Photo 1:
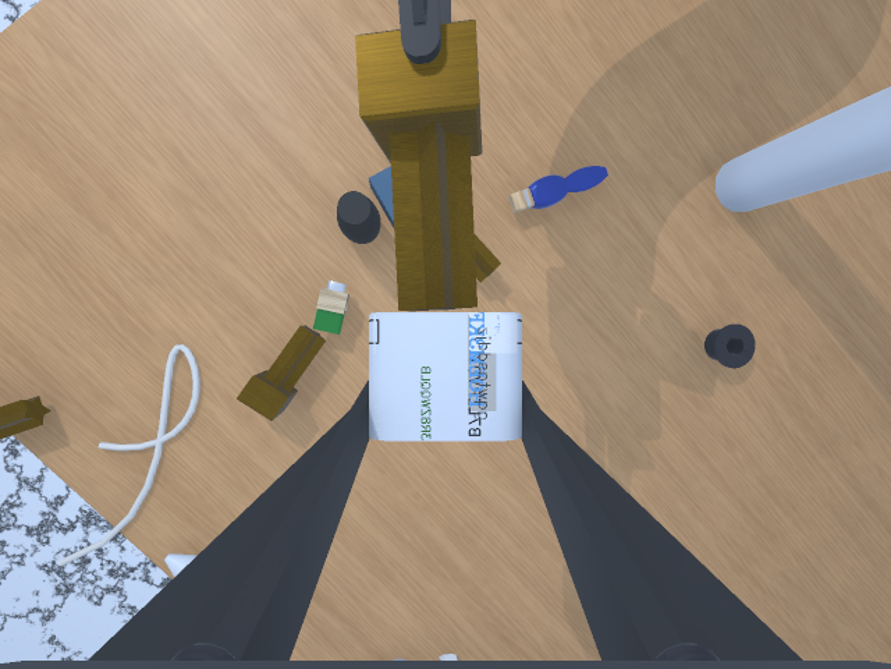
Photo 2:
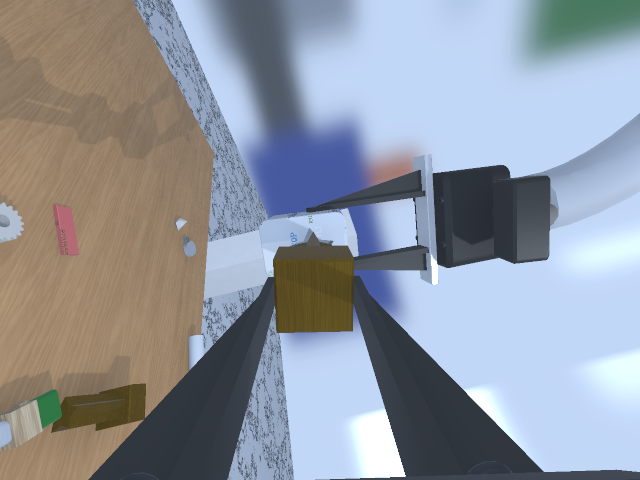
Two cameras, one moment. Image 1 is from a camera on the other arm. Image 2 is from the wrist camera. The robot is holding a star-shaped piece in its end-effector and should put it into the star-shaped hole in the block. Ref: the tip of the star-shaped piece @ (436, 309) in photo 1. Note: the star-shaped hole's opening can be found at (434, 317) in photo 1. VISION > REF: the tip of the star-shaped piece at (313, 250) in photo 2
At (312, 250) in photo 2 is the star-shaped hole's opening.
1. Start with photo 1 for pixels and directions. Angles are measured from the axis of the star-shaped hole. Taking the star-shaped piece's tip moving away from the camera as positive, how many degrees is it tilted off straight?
3°
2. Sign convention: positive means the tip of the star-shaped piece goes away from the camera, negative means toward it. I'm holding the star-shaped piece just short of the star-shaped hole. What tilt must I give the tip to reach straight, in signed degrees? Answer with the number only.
-3
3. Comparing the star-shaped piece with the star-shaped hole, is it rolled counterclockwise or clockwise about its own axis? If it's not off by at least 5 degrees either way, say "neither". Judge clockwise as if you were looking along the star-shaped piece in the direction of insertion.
Clockwise
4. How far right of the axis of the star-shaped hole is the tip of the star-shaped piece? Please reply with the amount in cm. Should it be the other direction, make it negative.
0.06
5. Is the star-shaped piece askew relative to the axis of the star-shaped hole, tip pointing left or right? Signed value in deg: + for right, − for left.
3
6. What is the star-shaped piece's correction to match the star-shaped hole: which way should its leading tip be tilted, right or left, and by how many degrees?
Left, 3 degrees
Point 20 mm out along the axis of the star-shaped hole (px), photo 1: (434, 253)
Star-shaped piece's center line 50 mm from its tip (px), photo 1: (428, 146)
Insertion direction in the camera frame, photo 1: [0.00, 1.00, -0.01]
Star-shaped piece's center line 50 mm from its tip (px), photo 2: (313, 276)
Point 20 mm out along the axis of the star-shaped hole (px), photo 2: (310, 257)
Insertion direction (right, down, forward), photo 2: [0.03, -0.18, 0.98]
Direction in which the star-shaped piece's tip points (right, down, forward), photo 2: [-0.03, -0.22, 0.97]
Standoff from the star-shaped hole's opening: 0.24 cm
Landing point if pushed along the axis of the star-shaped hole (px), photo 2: (313, 249)
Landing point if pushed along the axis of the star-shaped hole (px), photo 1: (436, 317)
